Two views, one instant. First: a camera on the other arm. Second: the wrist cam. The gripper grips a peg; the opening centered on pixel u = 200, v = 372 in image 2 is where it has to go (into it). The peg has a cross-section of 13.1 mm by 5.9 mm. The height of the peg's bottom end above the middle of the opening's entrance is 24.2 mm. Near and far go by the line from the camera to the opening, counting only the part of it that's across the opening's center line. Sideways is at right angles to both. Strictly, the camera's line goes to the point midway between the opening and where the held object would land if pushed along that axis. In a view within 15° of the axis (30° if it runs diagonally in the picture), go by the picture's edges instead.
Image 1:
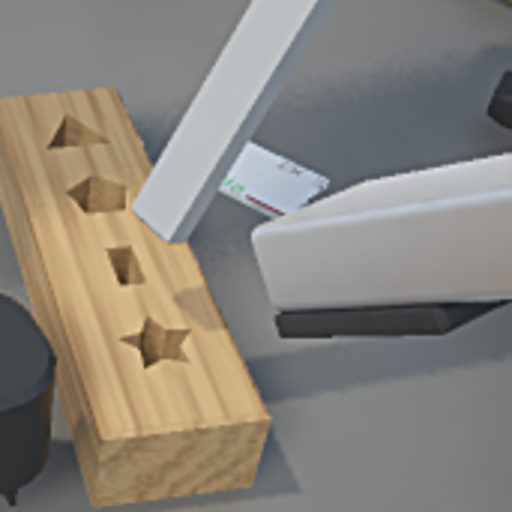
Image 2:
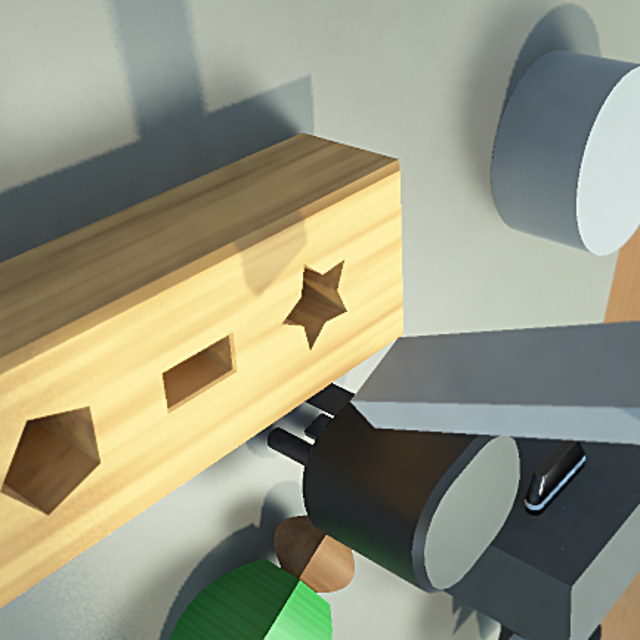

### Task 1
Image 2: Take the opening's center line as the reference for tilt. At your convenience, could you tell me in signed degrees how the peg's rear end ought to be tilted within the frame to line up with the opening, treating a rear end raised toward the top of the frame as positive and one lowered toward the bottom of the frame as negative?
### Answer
-12°

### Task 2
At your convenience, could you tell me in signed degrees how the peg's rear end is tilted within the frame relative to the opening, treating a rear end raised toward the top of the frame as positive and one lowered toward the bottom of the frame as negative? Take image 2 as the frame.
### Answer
+12°

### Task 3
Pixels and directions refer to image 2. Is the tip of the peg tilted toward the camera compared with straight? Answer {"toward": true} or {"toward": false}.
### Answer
{"toward": false}

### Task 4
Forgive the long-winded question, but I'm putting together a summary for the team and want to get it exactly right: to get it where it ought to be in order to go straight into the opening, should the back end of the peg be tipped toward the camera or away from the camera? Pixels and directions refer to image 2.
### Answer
Away

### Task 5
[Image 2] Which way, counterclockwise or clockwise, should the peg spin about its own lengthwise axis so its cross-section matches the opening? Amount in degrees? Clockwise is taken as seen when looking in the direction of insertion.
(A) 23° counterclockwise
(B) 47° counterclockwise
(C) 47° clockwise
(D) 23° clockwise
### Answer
D

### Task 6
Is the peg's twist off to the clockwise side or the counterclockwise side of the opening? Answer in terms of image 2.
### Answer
counterclockwise

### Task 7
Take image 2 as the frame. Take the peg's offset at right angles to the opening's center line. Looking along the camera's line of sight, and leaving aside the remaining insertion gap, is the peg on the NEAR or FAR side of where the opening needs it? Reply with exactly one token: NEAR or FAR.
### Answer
FAR

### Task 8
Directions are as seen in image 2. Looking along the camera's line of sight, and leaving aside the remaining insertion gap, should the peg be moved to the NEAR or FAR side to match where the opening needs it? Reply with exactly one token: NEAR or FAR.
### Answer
NEAR
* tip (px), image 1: [155, 228]
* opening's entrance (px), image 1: [126, 264]
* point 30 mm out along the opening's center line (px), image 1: [140, 165]
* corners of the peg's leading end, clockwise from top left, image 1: [133, 213], [145, 215], [177, 244], [165, 243]
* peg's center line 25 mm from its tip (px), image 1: [214, 131]
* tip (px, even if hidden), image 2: [383, 381]
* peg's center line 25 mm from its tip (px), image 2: [489, 381]
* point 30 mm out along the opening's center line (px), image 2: [345, 445]
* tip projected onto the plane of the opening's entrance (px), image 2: [270, 331]
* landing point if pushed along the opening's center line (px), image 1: [143, 307]

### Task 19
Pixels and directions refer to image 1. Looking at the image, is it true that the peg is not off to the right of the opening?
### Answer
No

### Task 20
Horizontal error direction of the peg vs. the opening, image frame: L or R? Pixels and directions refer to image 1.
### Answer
R
